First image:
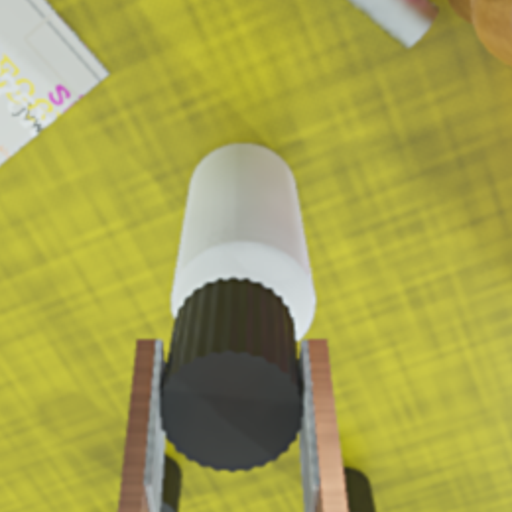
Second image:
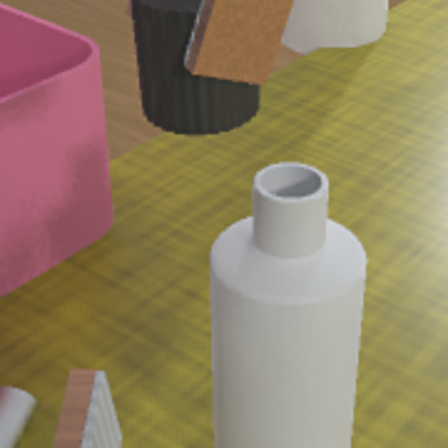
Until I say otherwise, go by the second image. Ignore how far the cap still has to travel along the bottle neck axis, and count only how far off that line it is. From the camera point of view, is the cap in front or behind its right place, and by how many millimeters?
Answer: In front, 12.5 mm

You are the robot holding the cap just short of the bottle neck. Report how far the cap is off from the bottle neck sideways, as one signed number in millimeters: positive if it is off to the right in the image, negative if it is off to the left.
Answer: -19.6 mm

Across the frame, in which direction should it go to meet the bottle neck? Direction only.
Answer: right

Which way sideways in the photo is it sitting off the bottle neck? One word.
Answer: left

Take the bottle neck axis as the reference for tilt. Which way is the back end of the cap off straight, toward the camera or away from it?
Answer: Toward the camera, by 2°.

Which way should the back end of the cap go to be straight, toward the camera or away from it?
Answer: Away from the camera, by 2°.
